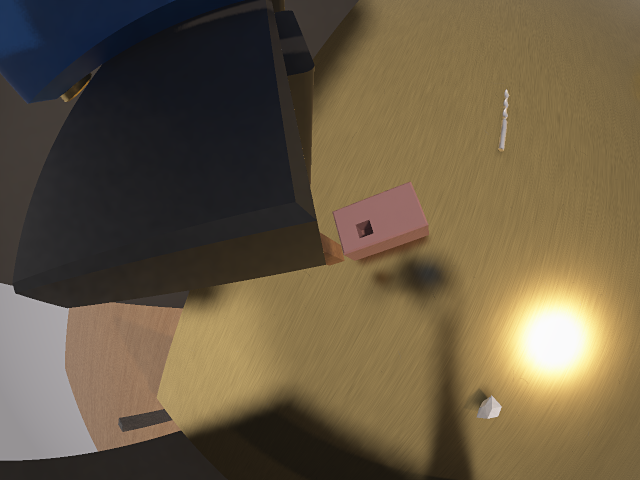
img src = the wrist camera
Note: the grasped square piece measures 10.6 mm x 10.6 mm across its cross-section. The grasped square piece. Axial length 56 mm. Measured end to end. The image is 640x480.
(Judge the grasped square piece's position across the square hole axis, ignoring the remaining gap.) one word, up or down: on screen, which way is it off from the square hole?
down
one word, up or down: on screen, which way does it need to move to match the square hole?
up
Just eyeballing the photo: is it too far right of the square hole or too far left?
It's too far left.
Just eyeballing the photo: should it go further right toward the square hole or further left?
It should go further right.
